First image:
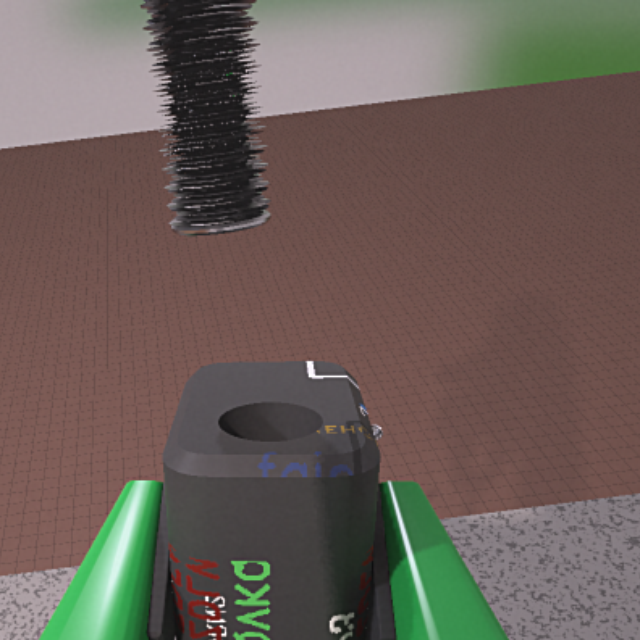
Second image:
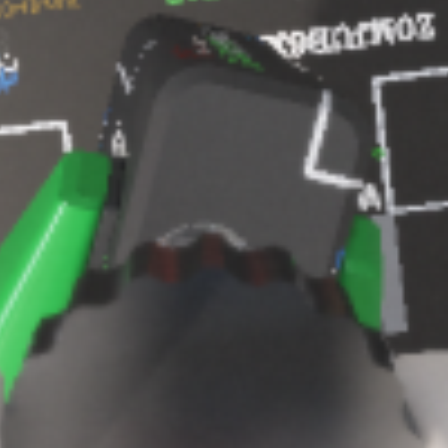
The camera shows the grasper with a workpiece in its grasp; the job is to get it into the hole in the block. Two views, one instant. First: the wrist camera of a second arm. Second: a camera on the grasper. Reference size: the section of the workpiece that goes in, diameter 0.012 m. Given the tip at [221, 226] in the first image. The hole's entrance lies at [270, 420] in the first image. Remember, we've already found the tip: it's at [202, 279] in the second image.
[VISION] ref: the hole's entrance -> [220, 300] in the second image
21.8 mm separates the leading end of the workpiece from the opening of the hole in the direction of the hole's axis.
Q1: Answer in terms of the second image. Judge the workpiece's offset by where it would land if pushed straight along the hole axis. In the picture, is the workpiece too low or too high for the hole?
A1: It's too high in the picture.

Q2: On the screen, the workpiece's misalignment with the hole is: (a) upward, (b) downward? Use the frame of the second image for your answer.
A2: (a) upward
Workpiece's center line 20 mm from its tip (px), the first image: [200, 22]
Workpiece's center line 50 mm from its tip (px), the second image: [206, 442]
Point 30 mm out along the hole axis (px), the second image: [251, 375]
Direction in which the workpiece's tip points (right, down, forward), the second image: [0.08, -0.15, 0.99]
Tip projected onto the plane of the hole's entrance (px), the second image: [184, 235]
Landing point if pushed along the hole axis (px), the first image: [226, 402]
